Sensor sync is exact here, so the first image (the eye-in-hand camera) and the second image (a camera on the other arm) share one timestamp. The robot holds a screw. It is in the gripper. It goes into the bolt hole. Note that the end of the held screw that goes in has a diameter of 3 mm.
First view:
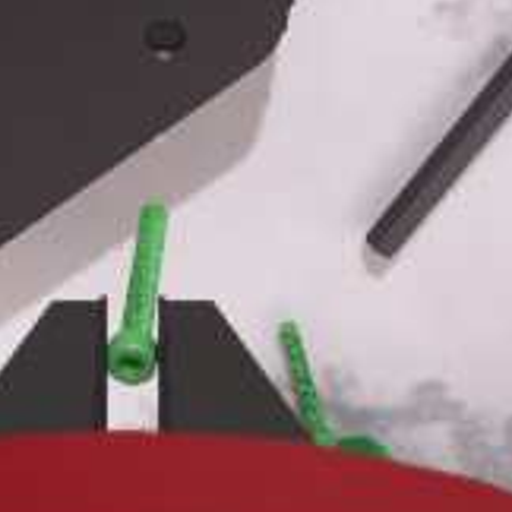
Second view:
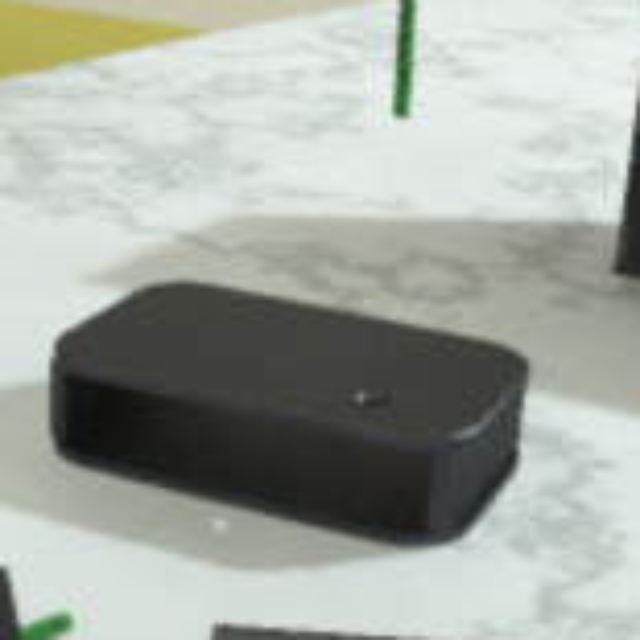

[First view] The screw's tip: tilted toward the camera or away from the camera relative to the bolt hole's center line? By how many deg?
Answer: toward, 1 degree
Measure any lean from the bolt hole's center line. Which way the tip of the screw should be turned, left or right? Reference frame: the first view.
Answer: It should be turned to the left.
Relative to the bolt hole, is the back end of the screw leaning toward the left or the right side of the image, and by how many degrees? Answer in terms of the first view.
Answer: Toward the left side, 3 degrees
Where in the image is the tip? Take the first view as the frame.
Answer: (154,212)
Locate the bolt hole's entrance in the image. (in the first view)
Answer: (165,39)
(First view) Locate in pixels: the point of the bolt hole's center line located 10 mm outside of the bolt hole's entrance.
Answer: (163,71)
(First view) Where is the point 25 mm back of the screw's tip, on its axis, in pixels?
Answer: (132,357)
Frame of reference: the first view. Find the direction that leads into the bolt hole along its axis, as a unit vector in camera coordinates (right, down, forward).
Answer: [0.04, -0.49, 0.87]
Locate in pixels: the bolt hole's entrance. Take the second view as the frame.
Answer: (373,400)
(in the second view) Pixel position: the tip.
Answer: (401,116)
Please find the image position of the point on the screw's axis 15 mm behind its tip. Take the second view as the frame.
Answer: (406,18)
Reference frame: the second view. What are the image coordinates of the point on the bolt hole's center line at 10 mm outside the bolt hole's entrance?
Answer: (378,341)
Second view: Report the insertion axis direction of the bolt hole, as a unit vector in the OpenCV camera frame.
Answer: [-0.12, 0.91, 0.39]
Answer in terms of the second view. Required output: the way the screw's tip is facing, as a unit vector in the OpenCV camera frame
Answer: [-0.08, 0.93, 0.36]
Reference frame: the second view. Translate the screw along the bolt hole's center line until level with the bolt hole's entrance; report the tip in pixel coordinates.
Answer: (375,399)
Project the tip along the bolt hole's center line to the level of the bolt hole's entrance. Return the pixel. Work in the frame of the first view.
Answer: (165,36)
